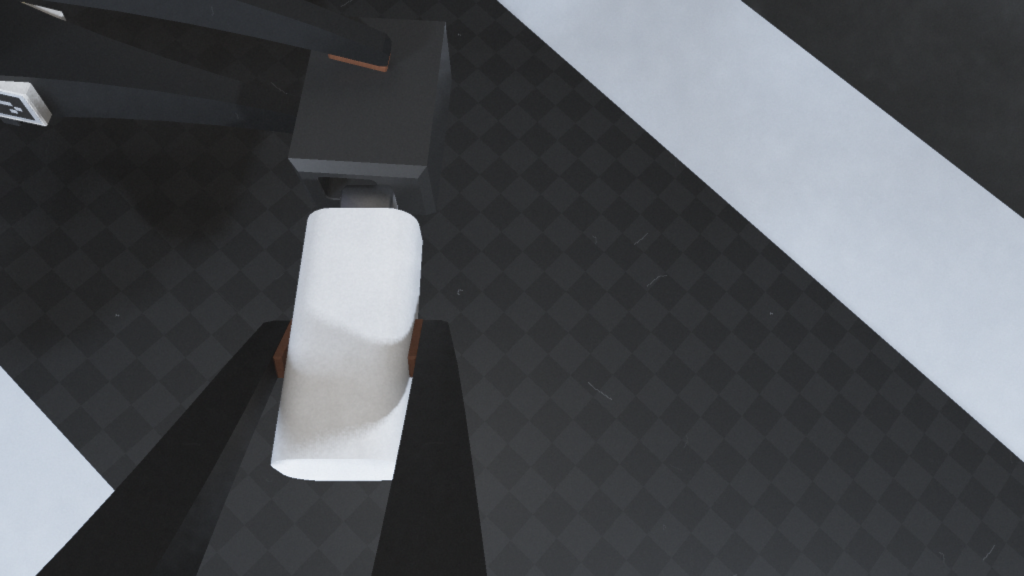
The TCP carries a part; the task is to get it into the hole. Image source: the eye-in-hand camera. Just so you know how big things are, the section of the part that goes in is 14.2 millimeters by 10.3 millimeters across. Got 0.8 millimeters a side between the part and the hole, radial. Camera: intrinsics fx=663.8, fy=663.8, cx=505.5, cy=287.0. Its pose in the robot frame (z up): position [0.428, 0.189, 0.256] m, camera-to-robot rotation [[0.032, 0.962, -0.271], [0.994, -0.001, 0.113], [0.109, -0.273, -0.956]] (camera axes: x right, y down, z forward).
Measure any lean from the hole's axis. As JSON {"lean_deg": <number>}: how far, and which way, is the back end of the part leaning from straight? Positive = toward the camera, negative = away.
{"lean_deg": 6}
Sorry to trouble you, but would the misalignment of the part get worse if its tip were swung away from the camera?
Yes
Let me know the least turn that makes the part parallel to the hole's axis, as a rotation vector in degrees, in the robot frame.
[1, 5, -3]
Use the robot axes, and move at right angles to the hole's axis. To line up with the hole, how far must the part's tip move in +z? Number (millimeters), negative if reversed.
0
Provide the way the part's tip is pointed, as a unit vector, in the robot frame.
[-0.98, 0.05, -0.18]
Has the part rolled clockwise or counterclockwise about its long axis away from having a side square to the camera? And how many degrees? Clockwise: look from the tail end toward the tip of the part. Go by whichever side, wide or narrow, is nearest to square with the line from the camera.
13 degrees counterclockwise
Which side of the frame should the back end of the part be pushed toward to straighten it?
Left
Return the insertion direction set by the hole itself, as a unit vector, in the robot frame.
[-0.99, 0.11, -0.09]
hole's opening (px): (350, 189)
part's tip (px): (370, 194)
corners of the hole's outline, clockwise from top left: (316, 177), (374, 180), (382, 202), (327, 198)
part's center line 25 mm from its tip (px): (362, 274)
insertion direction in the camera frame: [0.07, -0.93, 0.37]
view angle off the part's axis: 56 degrees
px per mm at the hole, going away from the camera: 1.7
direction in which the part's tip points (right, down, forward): [0.00, -0.90, 0.44]
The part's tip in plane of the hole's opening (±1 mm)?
yes
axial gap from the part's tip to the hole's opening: 1 mm
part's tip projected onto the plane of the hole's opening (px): (371, 191)
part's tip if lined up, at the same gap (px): (349, 192)
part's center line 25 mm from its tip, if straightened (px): (357, 277)
